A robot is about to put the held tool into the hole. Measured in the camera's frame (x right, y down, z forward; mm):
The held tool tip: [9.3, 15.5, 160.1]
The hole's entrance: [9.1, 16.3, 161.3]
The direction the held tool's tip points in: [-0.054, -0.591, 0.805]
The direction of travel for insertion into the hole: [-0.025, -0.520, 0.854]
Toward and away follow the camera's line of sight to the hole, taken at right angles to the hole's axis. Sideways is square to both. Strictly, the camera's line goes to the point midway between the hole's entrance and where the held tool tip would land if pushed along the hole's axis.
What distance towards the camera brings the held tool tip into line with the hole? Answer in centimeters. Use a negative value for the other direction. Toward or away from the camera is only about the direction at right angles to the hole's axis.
-0.13
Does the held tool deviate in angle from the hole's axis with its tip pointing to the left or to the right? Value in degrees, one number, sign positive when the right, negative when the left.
-1
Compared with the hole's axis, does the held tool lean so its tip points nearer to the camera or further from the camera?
nearer
